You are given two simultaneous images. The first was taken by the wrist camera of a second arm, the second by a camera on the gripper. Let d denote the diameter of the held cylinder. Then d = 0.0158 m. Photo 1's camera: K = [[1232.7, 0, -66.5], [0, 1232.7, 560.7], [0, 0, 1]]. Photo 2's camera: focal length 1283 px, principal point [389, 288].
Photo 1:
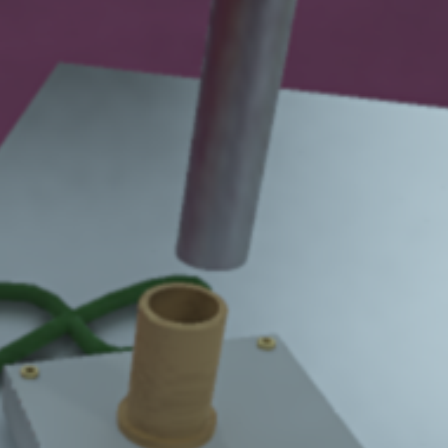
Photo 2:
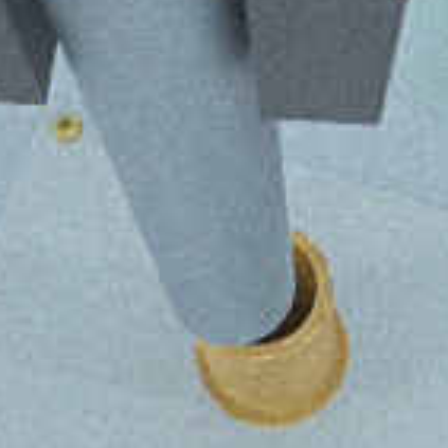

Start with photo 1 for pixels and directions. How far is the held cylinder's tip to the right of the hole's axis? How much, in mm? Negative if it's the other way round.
4.3

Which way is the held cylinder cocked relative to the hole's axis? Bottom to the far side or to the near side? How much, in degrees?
Near side, 1°
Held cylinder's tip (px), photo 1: [211, 254]
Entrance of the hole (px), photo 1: [183, 304]
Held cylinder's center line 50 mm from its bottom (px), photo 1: [250, 17]
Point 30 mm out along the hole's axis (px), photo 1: [202, 180]
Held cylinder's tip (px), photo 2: [232, 285]
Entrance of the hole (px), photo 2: [257, 288]
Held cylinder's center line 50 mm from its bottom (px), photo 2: [187, 113]
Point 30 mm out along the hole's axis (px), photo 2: [238, 204]
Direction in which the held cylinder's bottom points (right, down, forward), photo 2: [-0.04, 0.30, 0.95]
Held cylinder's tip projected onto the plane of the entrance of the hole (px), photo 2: [240, 315]
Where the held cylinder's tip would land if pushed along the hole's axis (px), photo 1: [203, 304]

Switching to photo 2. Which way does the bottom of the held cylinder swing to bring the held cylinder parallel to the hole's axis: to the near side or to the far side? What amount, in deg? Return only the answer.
Near side, 1°
